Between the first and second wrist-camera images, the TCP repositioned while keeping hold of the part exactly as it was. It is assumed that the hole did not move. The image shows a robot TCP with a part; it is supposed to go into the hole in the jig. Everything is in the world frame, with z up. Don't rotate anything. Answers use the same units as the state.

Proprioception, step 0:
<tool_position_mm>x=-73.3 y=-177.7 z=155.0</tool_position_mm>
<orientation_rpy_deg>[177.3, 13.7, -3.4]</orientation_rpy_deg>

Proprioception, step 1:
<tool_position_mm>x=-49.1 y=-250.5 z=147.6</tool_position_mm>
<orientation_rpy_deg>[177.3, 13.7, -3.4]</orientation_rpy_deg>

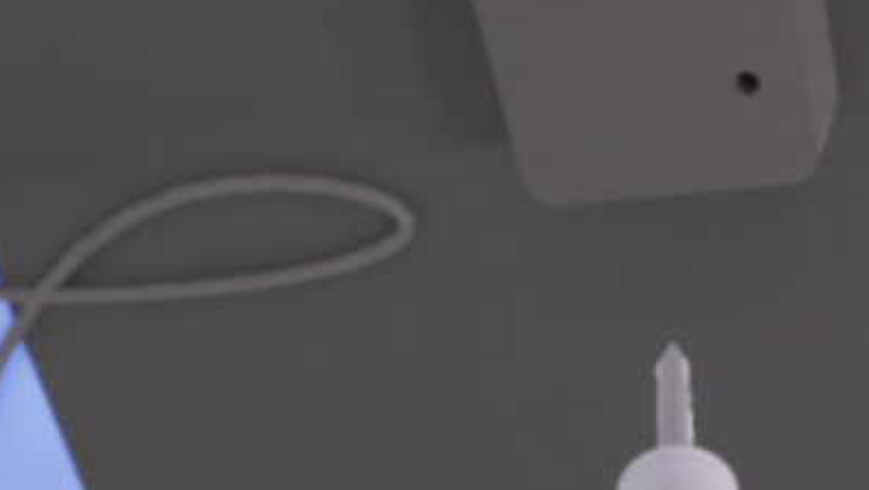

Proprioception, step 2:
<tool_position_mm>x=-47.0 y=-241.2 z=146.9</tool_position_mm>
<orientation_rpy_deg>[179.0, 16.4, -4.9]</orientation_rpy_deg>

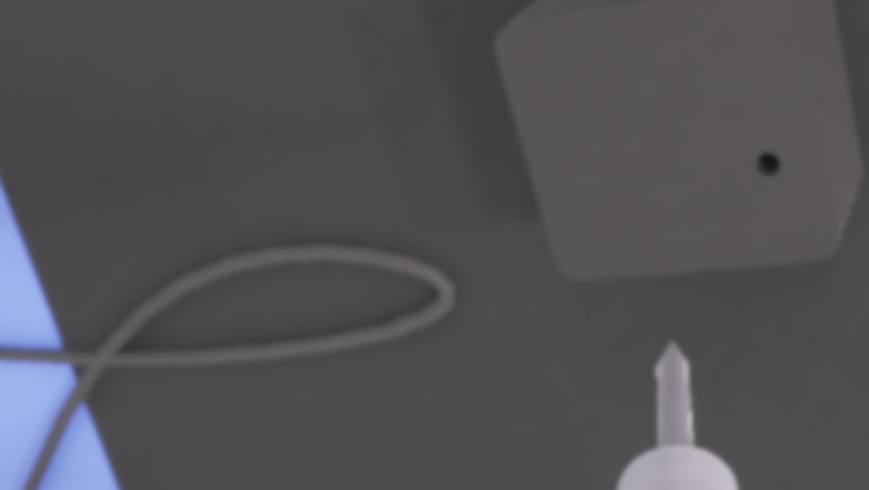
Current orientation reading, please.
[179.0, 16.4, -4.9]
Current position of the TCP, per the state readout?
x=-47.0 y=-241.2 z=146.9
